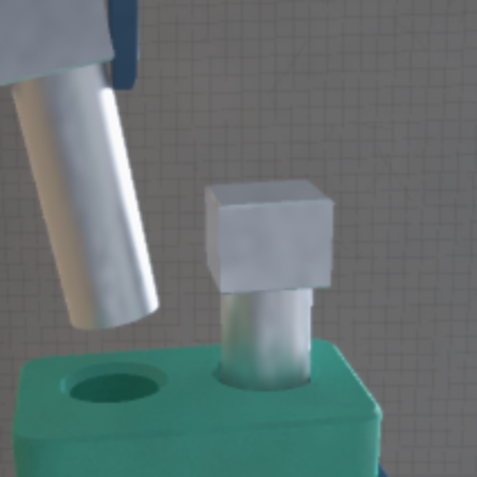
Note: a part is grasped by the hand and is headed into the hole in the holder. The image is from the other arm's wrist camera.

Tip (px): [114, 312]
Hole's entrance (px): [113, 381]
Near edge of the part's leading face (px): [115, 326]
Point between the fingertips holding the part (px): [52, 92]
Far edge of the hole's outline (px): [112, 365]
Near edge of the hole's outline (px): [114, 398]
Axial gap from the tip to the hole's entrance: 12 mm
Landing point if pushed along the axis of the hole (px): [118, 373]

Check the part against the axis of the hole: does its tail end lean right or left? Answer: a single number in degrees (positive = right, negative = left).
-9

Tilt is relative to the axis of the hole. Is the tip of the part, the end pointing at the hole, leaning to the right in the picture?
Yes

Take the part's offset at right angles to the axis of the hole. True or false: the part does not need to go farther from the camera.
True
